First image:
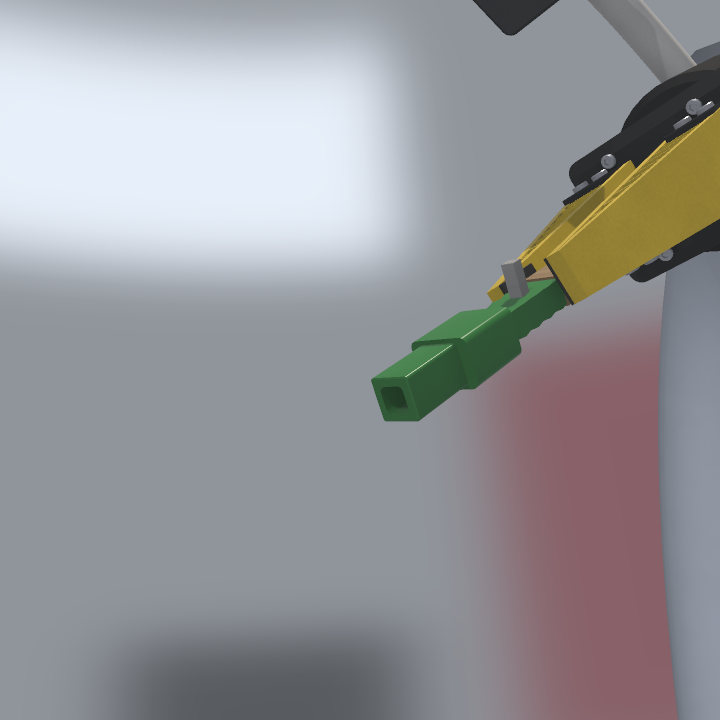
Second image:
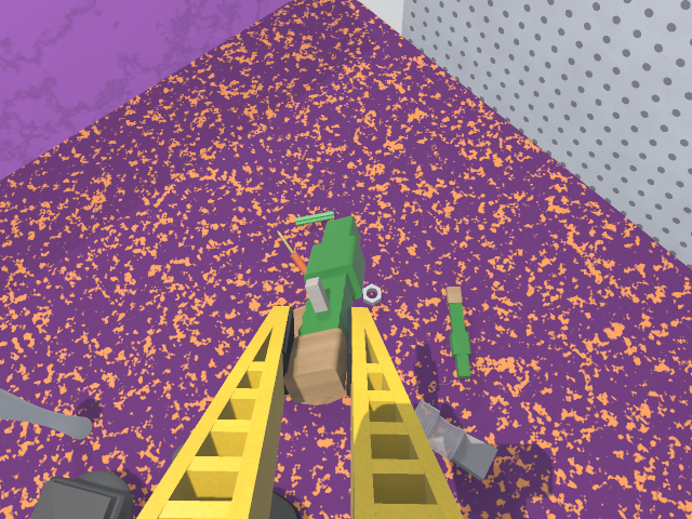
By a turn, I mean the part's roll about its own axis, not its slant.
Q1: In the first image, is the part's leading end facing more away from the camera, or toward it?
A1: toward
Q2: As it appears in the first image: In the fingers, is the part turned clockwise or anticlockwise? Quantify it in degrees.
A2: clockwise, 19°
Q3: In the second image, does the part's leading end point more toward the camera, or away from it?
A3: away
